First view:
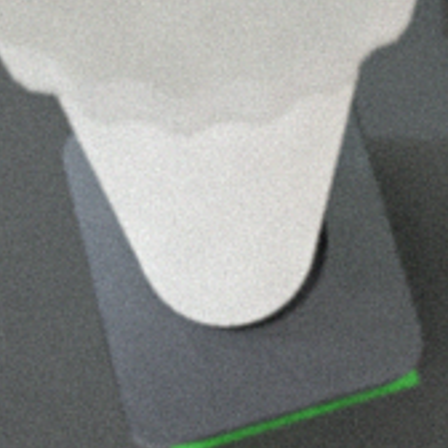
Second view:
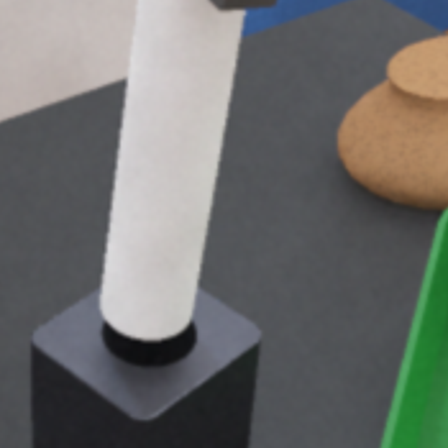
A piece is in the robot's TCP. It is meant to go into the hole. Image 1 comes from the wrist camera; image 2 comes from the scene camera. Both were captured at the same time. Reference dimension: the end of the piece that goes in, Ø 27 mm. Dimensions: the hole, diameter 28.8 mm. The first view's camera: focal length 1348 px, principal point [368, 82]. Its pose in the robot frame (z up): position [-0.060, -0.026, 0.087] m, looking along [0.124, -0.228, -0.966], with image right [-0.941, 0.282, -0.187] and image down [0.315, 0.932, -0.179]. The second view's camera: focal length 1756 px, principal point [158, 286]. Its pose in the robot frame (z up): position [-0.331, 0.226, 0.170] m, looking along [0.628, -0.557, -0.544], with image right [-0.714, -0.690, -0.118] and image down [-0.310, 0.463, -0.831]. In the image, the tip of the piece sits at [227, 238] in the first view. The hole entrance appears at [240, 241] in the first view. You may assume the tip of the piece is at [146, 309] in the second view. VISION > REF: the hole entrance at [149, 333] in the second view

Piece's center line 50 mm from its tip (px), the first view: [219, 165]
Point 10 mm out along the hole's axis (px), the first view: [235, 232]
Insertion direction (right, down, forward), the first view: [-0.02, 0.24, 0.97]
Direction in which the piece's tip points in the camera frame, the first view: [-0.08, 0.29, 0.95]
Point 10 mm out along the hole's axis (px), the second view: [150, 309]
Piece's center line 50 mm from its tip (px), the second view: [165, 179]
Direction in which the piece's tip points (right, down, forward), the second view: [-0.11, 0.72, 0.68]
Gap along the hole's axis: 9 mm
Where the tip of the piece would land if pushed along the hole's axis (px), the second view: [144, 331]
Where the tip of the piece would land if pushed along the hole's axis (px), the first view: [231, 246]
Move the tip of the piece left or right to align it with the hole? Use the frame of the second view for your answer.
Right
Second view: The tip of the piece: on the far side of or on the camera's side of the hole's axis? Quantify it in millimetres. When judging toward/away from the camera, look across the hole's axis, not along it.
Far side, 1 mm
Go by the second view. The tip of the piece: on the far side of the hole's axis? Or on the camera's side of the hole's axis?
Far side
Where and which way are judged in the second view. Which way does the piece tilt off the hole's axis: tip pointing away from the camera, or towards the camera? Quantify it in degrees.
Away, 1.3 deg
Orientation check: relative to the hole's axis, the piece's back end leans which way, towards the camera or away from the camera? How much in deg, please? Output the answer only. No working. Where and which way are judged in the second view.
Towards, 1.3 deg
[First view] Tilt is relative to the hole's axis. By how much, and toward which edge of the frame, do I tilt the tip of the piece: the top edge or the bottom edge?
2.7° toward the top edge
